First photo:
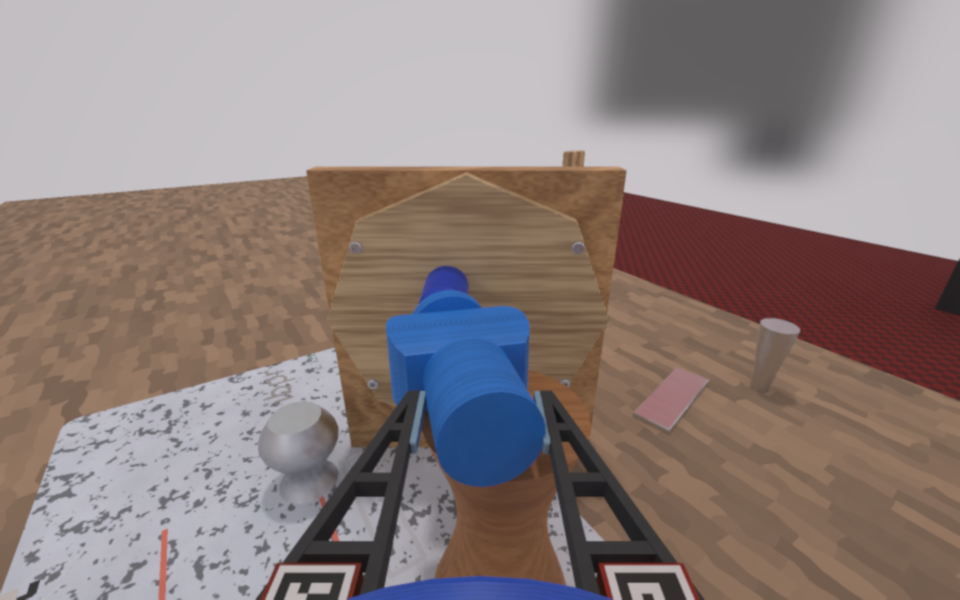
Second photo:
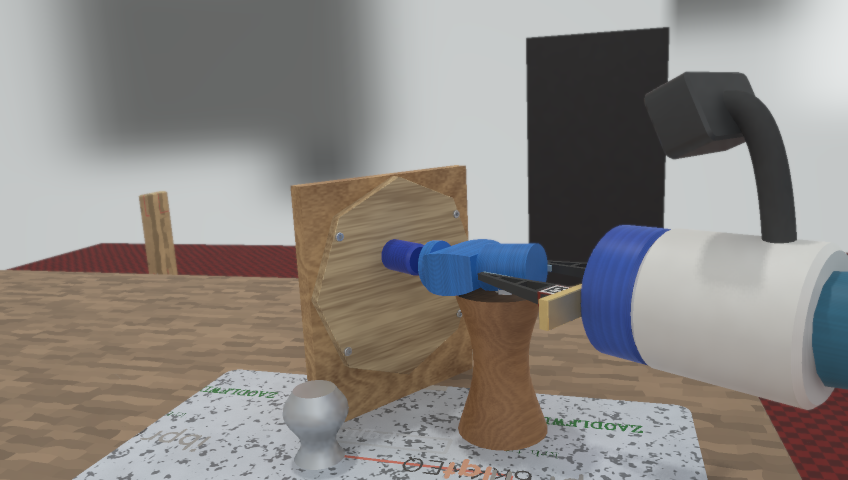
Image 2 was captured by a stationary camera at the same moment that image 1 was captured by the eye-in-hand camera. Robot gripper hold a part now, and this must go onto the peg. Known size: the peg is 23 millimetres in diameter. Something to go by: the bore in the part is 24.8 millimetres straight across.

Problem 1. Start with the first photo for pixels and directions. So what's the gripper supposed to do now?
Tilt the part's back end 12 deg left and 7 deg to the far side, pivoting on its leading end. Move the part 3.6 mm left and 2.4 mm to the near side. Then push it straight on.
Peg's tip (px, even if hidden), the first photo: (442, 311)
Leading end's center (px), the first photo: (448, 326)
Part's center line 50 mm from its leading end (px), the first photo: (470, 384)
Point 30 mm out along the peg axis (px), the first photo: (436, 344)
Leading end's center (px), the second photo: (432, 265)
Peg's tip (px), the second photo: (419, 260)
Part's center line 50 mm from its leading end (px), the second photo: (494, 267)
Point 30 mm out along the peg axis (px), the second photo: (449, 266)
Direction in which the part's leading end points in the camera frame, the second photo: [-0.81, 0.00, 0.59]
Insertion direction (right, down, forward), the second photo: [-0.66, -0.12, 0.74]
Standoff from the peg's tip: 9.6 mm
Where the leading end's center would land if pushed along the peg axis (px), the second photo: (423, 263)
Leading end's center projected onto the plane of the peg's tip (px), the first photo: (449, 317)
